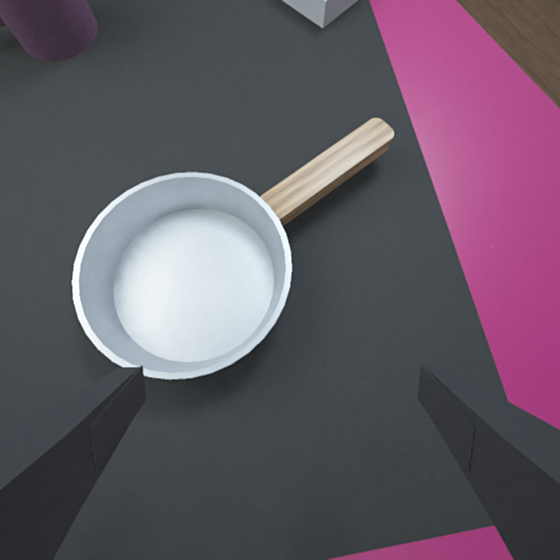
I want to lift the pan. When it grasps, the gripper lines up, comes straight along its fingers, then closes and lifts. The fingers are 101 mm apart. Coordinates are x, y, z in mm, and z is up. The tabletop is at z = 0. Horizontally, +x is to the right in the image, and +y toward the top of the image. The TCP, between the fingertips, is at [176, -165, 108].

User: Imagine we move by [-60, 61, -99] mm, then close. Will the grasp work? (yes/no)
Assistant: no
